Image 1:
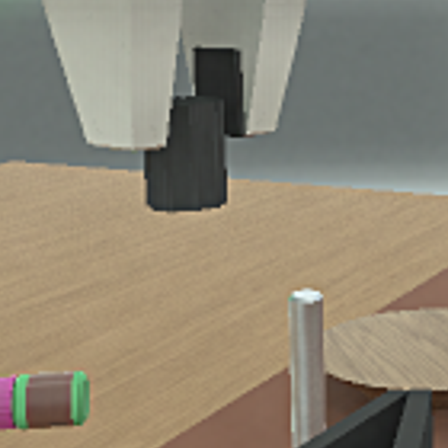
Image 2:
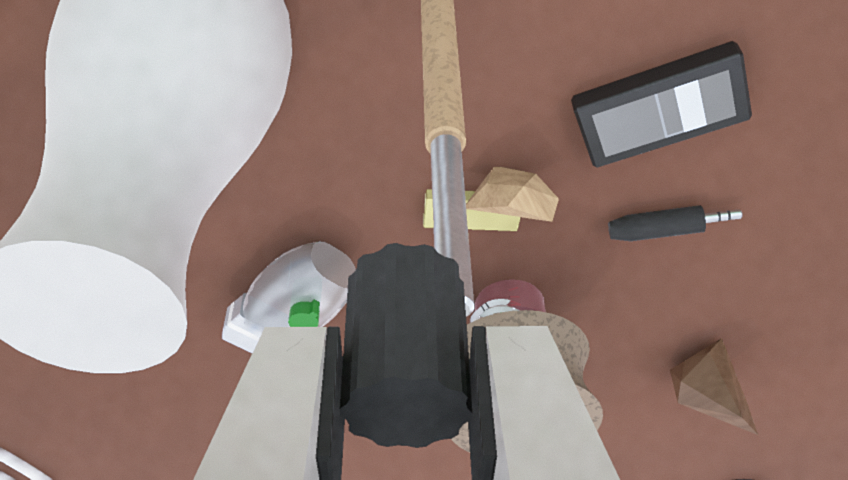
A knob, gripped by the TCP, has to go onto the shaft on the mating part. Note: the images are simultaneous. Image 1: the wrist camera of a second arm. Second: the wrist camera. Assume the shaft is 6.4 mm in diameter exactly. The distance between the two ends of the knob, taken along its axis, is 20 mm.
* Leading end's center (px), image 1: (187, 204)
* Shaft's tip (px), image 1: (305, 293)
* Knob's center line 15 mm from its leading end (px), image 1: (184, 127)
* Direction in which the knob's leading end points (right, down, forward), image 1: [0.00, 0.99, 0.15]
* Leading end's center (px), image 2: (405, 282)
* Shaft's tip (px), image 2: (455, 310)
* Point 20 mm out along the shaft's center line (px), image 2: (461, 414)
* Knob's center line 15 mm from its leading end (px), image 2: (406, 377)
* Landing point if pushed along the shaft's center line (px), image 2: (405, 204)
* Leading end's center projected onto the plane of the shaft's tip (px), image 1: (190, 279)
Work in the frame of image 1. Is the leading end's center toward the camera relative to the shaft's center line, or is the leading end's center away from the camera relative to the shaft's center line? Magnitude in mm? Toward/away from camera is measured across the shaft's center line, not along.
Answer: 14.3 mm away
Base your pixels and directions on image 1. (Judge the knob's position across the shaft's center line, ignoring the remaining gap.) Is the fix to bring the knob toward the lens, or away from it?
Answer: Toward the lens, 14.3 mm.
